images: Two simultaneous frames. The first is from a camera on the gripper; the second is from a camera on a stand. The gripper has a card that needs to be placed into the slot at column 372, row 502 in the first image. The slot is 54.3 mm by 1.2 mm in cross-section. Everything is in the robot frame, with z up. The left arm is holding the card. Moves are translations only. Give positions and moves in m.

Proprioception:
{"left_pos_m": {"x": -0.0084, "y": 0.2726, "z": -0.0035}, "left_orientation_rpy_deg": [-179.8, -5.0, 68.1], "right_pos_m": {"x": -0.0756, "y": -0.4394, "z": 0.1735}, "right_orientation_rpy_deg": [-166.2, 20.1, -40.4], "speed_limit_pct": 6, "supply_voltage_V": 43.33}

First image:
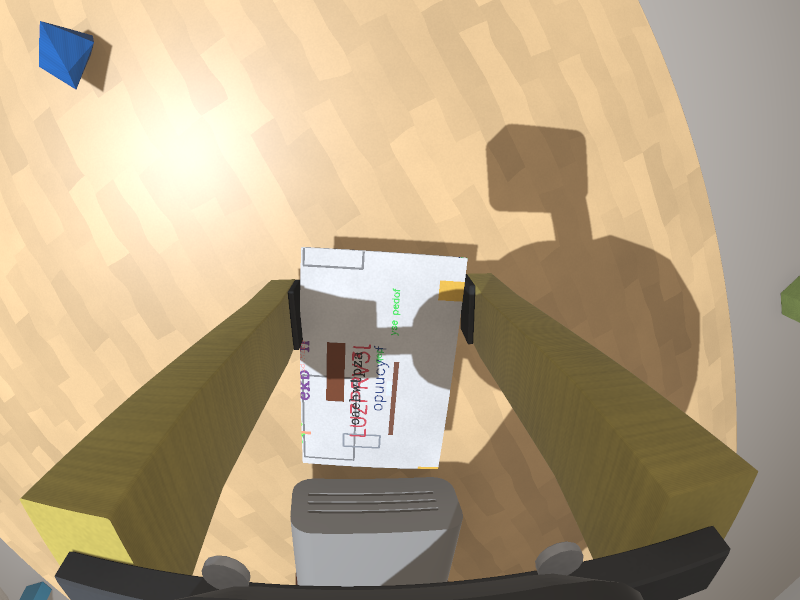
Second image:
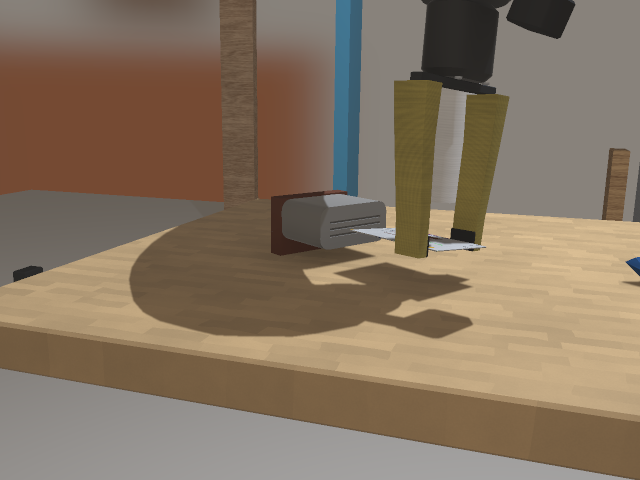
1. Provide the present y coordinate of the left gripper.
0.2726 m

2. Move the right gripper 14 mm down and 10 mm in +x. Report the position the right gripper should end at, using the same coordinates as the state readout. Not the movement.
{"x": -0.0656, "y": -0.4394, "z": 0.1595}
